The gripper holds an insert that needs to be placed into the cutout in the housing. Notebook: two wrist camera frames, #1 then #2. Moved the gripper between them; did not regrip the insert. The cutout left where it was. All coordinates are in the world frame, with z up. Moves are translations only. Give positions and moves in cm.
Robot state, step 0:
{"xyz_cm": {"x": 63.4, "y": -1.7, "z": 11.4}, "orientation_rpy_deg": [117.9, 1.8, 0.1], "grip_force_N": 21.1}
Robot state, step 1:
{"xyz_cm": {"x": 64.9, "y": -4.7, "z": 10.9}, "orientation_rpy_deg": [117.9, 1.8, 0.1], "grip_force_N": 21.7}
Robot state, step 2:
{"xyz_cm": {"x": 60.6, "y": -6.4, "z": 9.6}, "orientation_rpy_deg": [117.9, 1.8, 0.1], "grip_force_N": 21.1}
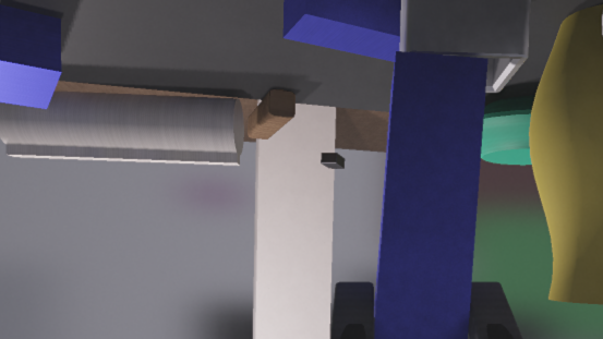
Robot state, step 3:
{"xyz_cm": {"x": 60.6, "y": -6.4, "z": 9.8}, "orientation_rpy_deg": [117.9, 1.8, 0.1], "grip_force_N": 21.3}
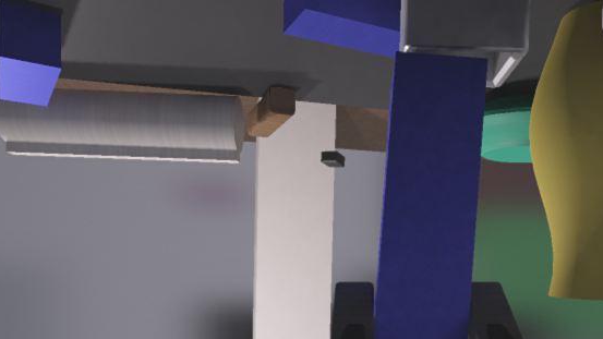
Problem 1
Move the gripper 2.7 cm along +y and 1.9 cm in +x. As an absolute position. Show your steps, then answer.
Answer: Now at {"x": 60.6, "y": -6.4, "z": 9.8}
Move by {"x": 1.9, "y": 2.7, "z": 0.0}
x: 60.6 + 1.9 = 62.5
y: -6.4 + 2.7 = -3.7
z: 9.8 + 0.0 = 9.8
Answer: {"x": 62.5, "y": -3.7, "z": 9.8}
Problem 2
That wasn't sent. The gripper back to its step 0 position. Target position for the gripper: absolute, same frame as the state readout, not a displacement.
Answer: {"x": 63.4, "y": -1.7, "z": 11.4}
